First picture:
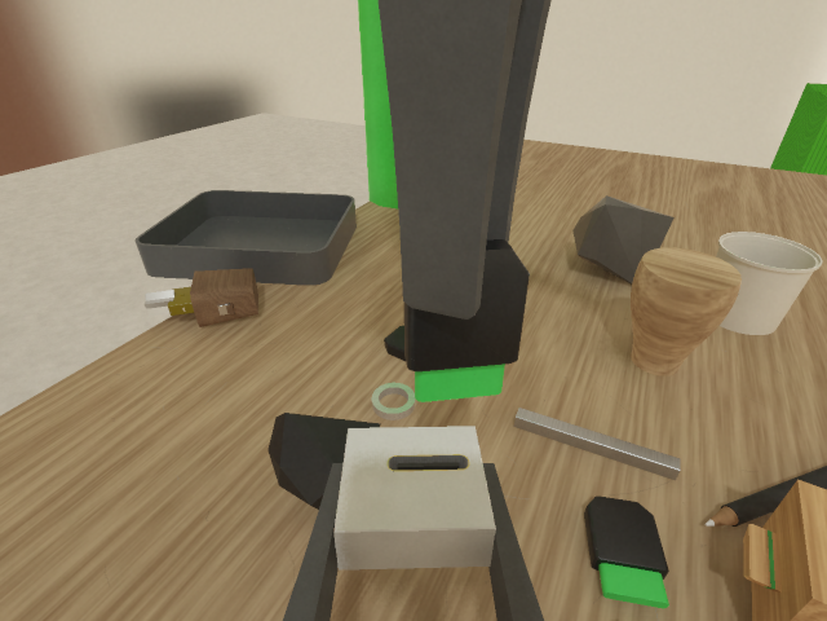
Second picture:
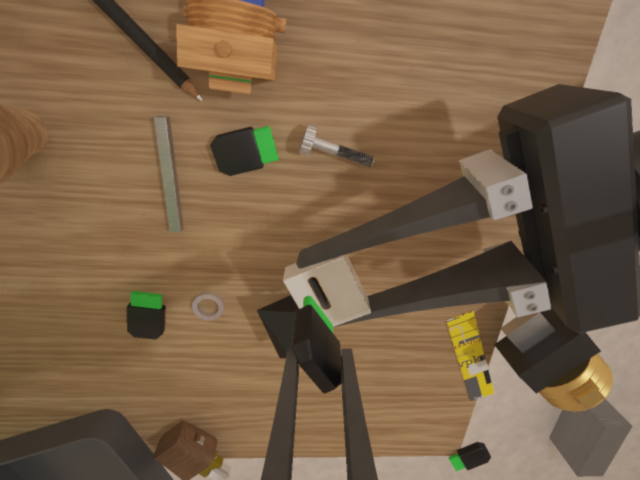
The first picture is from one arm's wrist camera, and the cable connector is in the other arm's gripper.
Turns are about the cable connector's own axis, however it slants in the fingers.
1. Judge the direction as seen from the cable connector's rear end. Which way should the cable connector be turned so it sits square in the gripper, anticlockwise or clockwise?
Clockwise
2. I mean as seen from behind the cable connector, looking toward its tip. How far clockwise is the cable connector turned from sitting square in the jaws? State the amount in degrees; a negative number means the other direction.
-32
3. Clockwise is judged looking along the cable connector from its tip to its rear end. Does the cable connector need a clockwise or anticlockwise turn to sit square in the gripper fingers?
Anticlockwise
